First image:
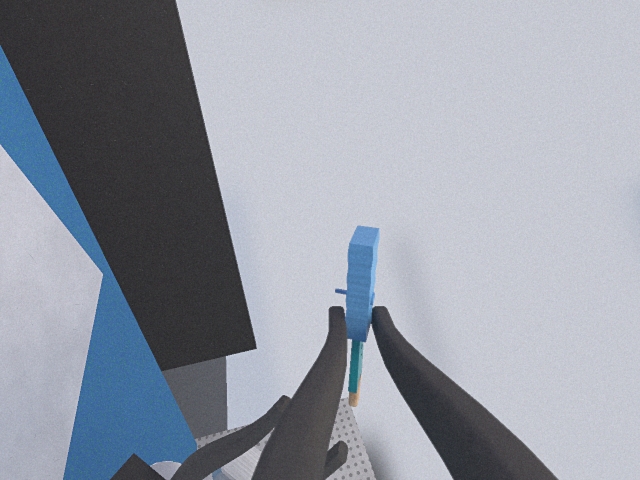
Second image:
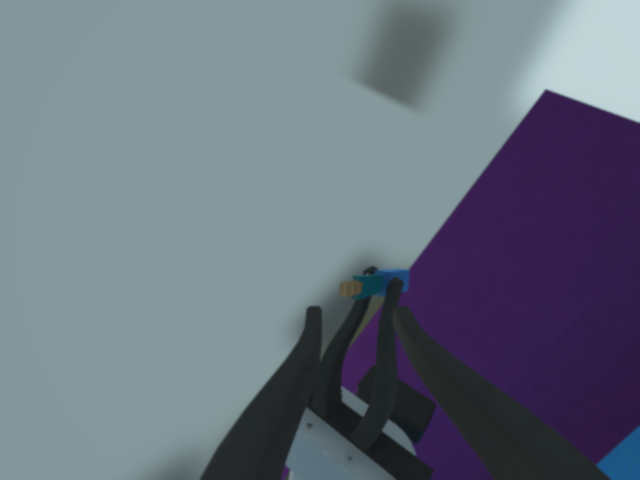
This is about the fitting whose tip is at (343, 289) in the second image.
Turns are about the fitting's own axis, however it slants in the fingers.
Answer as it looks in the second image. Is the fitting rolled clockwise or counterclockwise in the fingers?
Counterclockwise
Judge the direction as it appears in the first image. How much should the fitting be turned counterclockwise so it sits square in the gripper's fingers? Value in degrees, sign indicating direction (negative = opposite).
16
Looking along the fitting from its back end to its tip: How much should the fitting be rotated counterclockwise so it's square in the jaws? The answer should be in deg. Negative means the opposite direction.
16
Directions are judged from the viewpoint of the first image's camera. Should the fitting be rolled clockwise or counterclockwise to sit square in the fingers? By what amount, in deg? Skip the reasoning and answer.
Counterclockwise, 16 deg
